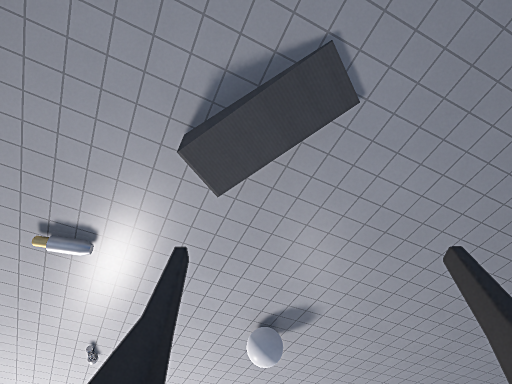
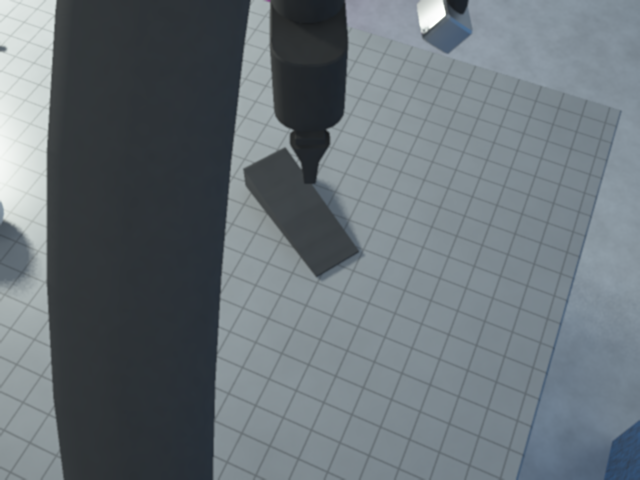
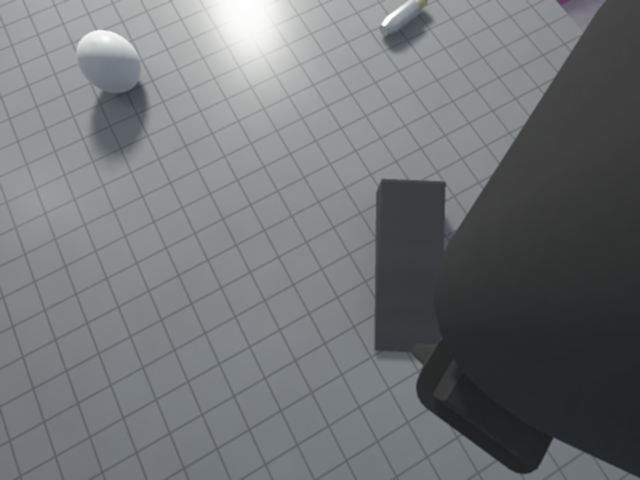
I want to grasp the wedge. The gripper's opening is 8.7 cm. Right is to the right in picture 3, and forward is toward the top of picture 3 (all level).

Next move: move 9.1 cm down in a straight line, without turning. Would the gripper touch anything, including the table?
No
